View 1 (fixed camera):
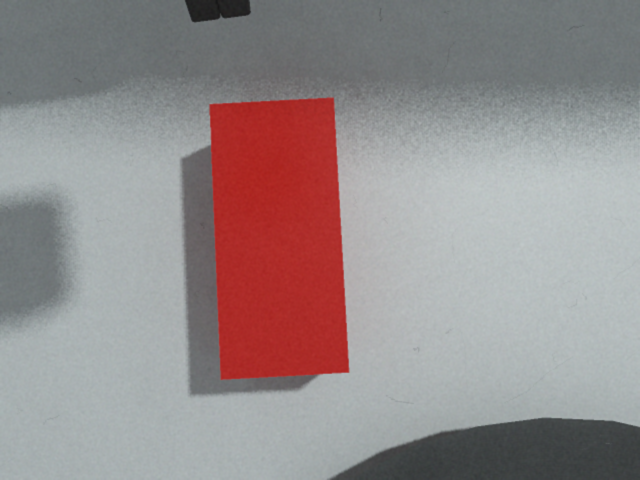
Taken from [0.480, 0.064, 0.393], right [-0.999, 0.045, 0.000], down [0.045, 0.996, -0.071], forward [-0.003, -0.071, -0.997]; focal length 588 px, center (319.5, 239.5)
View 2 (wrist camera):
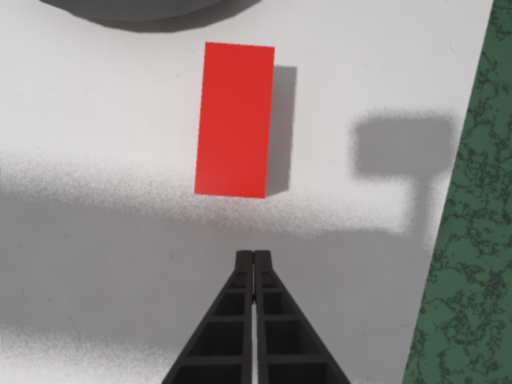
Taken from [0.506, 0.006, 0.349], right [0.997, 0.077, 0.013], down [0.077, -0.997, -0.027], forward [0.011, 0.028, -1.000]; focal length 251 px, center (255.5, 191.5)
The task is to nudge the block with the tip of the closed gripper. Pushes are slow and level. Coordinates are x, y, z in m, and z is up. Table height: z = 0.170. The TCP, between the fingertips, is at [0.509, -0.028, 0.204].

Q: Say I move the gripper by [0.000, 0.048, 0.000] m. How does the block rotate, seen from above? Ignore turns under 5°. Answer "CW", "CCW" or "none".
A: CCW

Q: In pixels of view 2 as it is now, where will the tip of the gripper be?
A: [260, 175]

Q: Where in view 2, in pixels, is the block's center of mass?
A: [237, 129]

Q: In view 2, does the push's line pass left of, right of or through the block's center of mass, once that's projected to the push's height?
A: Right of it

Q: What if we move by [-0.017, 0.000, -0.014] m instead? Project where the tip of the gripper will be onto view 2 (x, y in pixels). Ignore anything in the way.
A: [227, 251]

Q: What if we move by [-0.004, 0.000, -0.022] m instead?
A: [247, 250]
